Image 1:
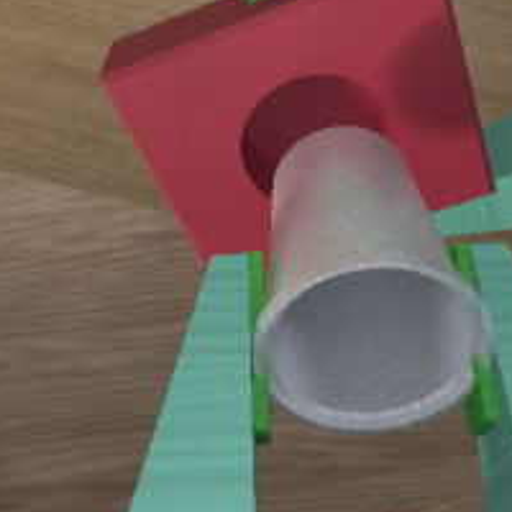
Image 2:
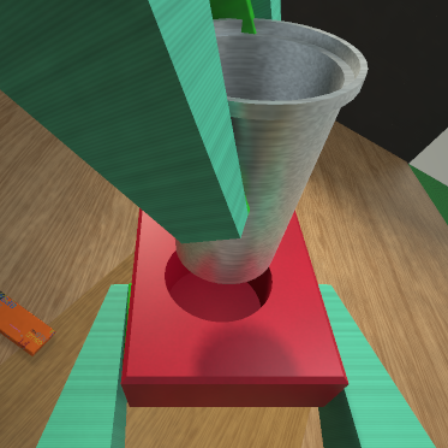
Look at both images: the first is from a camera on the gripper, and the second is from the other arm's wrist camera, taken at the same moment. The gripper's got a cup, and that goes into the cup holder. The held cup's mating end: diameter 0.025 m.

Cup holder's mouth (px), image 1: (318, 147)
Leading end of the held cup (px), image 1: (340, 186)
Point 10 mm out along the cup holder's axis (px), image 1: (322, 172)
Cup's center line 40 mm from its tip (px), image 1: (369, 337)
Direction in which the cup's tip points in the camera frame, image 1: [-0.01, -0.58, 0.81]
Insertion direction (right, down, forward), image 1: [-0.01, -0.58, 0.81]
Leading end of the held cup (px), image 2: (224, 244)
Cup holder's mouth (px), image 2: (218, 274)
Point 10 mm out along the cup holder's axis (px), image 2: (221, 252)
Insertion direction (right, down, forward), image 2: [0.00, 0.62, 0.79]
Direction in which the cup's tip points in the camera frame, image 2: [-0.01, 0.62, 0.79]
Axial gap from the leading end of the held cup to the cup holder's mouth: 16.5 mm
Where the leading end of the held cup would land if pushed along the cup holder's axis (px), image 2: (218, 282)
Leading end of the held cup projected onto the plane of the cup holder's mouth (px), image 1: (331, 143)
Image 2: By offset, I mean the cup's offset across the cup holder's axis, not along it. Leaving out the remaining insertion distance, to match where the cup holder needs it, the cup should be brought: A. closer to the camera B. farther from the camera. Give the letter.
B
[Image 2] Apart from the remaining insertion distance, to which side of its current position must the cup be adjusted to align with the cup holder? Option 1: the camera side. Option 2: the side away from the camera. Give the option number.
2
